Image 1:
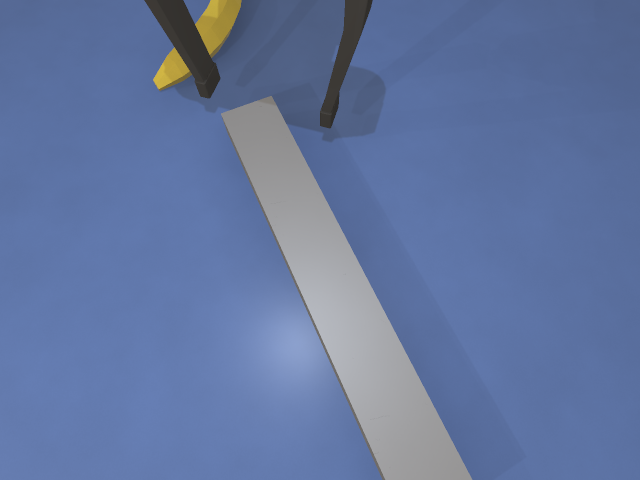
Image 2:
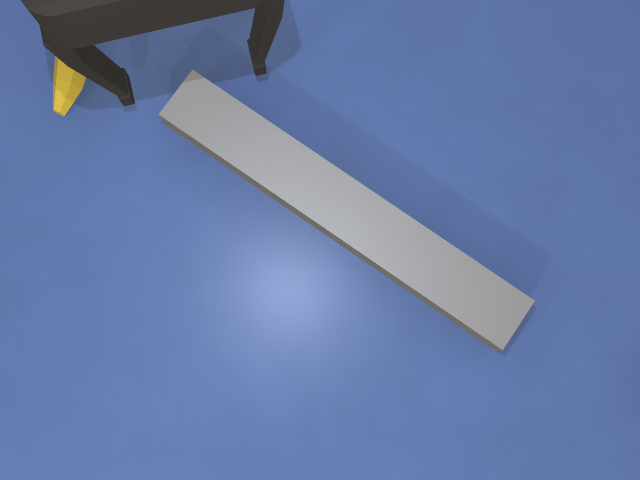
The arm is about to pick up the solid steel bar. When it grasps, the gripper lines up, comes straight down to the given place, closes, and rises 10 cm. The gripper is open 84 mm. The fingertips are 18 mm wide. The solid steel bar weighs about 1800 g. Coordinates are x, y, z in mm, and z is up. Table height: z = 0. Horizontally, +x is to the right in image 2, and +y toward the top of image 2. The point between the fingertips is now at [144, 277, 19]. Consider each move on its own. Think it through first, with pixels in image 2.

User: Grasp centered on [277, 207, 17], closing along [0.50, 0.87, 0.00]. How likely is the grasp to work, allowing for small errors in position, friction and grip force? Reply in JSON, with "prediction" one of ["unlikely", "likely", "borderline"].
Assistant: Open fingertips: [356, 229] and [416, 124]
Their height above the table: 17 mm
Way in: a finger hits the solid steel bar at [342, 222].
Answer: {"prediction": "unlikely"}

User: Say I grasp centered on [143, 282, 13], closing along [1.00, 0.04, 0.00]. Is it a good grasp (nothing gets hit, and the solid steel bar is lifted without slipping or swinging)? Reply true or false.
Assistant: Open fingertips: [131, 74] and [252, 69]
Their height above the table: 13 mm
Way in: clear.
The fingers overlap it by 8 mm from their tips.
They meet a corner or a slope.
That's too steep for friction to hold.
Answer: false
